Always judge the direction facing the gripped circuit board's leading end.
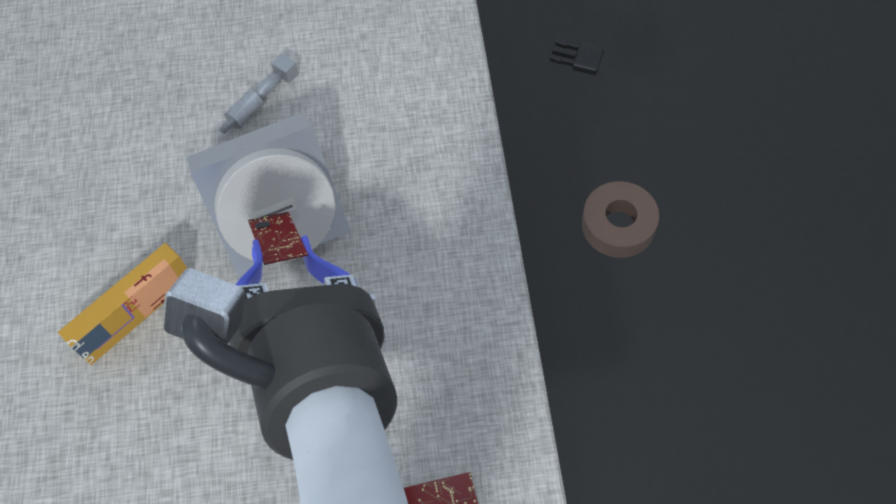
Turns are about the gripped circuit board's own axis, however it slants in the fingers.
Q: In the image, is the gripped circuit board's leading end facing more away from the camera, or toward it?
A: away
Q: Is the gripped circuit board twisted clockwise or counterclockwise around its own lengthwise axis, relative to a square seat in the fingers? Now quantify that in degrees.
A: clockwise, 8°
